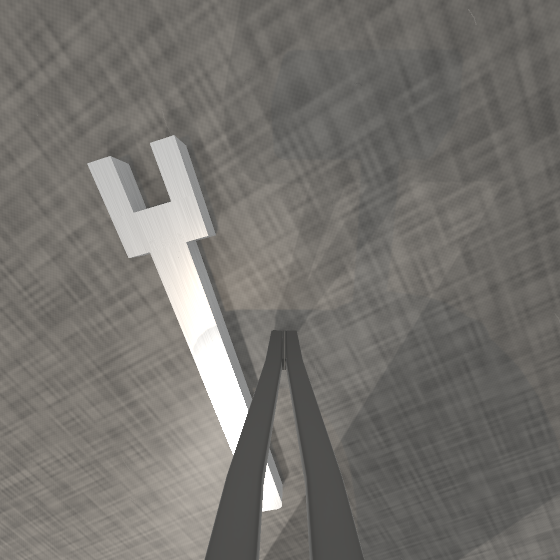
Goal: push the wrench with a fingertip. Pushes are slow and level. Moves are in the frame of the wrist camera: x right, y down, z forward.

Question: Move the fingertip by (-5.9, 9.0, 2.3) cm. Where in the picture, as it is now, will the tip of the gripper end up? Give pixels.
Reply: (201, 452)

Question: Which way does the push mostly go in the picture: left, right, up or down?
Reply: down

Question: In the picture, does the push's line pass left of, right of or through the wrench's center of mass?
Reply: Right of it

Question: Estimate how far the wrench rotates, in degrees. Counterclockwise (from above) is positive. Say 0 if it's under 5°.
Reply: -21
